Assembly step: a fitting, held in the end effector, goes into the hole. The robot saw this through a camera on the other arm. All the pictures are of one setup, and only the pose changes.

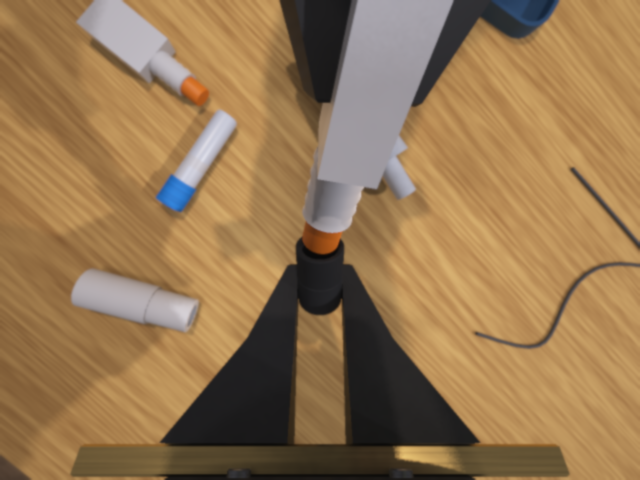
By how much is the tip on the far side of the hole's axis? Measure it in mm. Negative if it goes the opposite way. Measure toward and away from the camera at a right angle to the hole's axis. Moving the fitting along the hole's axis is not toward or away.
0.0

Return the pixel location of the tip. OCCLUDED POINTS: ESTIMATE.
(319,240)

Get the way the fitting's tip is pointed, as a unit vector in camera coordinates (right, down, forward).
[-0.19, 0.67, 0.72]

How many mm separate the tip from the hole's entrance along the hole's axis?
1.9 mm

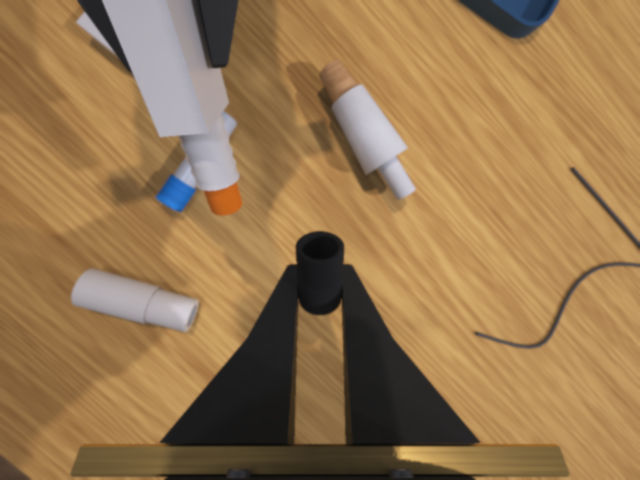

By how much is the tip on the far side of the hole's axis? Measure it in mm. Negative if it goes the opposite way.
22.8

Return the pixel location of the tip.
(226,206)

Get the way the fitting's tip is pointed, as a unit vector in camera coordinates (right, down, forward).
[0.08, 0.76, 0.65]

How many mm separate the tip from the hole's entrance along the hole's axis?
1.7 mm

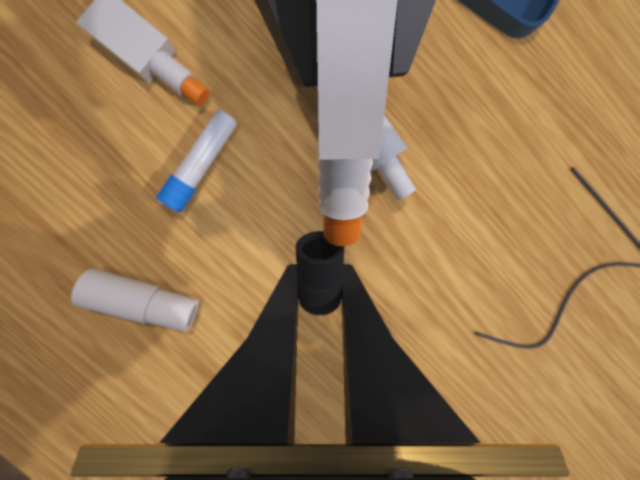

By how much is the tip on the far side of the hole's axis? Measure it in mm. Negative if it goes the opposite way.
1.7

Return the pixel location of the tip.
(341,234)

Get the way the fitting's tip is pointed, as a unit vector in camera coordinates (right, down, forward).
[0.01, 0.76, 0.64]

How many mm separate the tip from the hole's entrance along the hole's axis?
2.8 mm

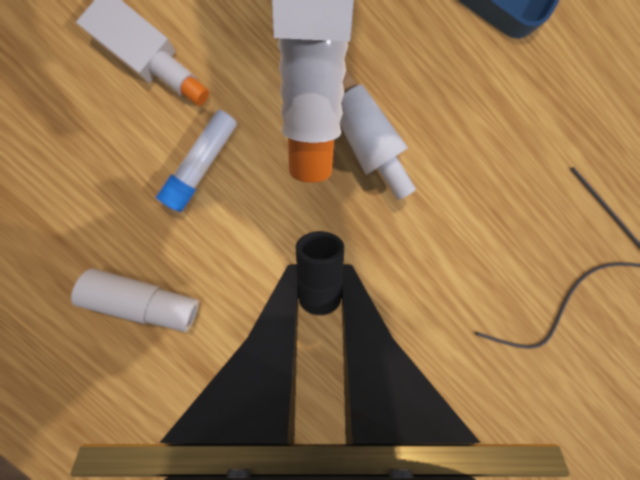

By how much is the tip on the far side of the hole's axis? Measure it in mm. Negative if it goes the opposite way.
0.6

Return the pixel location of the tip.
(310,172)

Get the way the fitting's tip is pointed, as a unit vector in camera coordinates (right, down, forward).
[-0.04, 0.78, 0.63]

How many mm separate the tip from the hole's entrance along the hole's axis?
22.9 mm

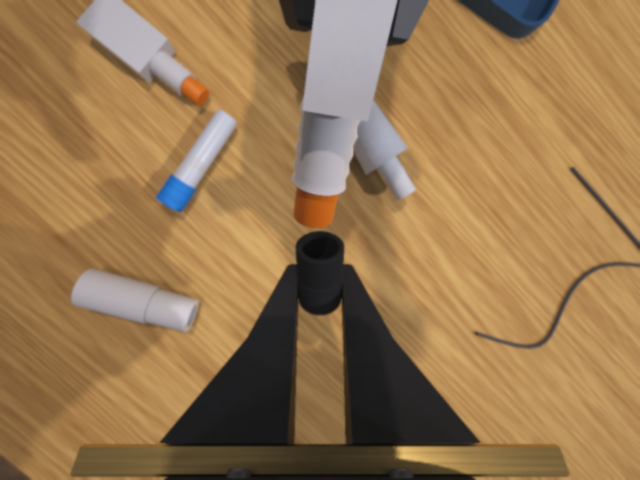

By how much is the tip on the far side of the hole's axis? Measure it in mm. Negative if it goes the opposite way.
-1.7

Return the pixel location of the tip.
(312,217)

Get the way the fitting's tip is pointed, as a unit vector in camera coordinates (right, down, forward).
[-0.16, 0.80, 0.58]

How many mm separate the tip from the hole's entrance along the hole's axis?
11.2 mm

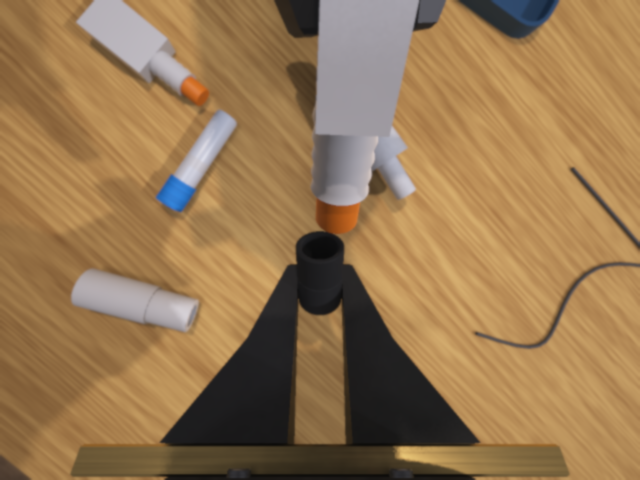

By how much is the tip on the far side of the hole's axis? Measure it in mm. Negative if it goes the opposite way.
-4.5

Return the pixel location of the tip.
(336,220)

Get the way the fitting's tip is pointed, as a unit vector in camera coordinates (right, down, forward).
[-0.04, 0.69, 0.72]

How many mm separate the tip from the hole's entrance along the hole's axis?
12.5 mm

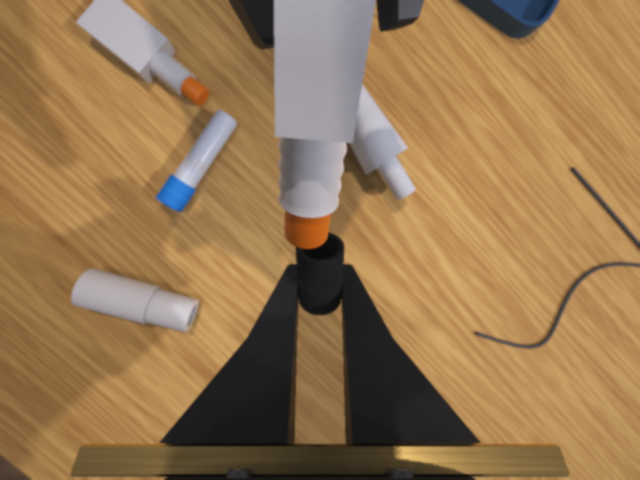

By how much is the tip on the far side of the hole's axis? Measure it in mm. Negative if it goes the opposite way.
-9.7

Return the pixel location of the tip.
(306,234)

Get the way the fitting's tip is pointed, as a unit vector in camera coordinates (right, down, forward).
[-0.09, 0.75, 0.66]

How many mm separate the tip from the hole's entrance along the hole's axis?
11.8 mm

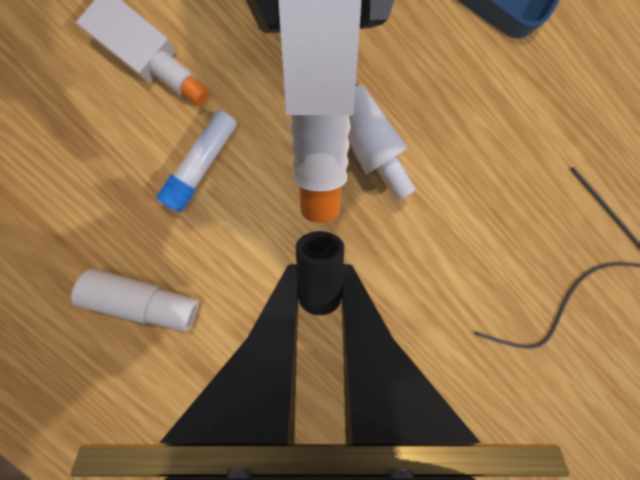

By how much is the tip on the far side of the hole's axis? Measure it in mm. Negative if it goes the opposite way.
0.0

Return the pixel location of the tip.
(319,211)

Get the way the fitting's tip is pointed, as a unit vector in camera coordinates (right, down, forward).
[0.00, 0.77, 0.64]

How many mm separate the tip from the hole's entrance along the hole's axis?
11.8 mm
